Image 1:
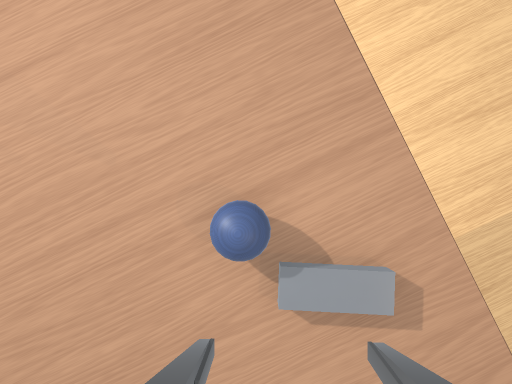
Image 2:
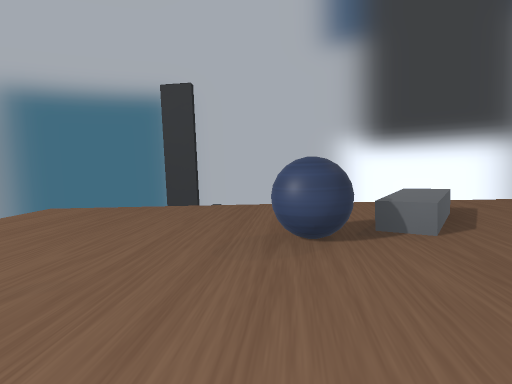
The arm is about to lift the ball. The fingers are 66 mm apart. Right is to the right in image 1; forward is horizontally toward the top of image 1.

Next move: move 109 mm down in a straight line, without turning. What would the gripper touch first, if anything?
Nothing
